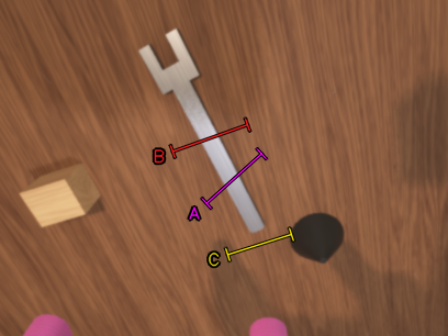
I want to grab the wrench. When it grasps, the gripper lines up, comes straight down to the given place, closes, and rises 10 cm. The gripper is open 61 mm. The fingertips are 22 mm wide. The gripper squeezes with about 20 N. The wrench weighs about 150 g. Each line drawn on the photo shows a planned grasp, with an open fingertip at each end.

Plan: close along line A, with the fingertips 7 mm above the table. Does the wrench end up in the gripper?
No.
